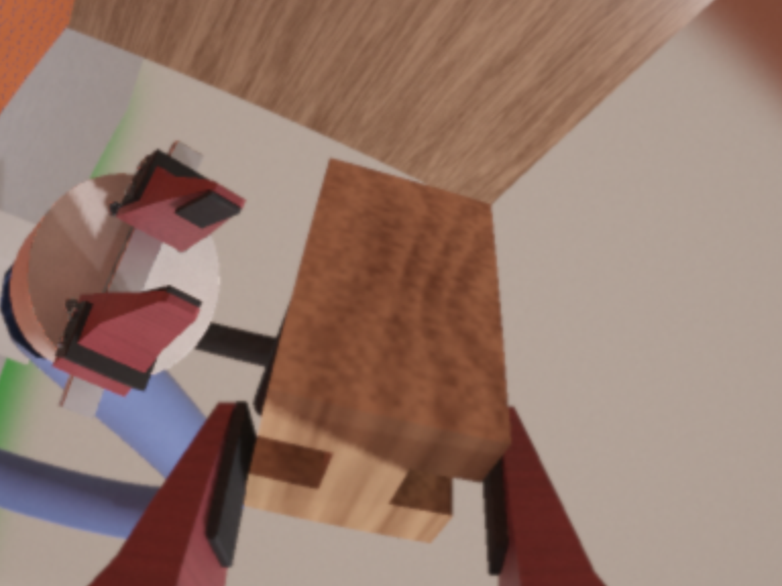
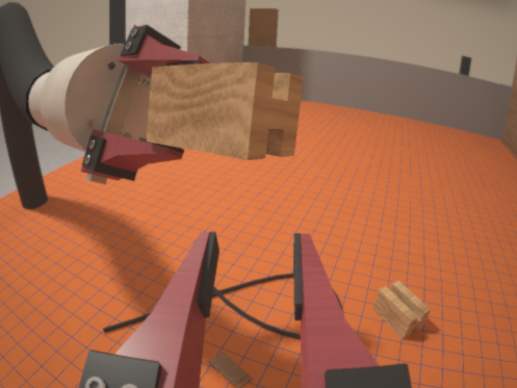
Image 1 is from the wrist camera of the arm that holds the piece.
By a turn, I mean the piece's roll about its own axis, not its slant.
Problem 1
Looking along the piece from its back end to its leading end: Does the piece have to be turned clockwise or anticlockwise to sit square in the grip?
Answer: anticlockwise
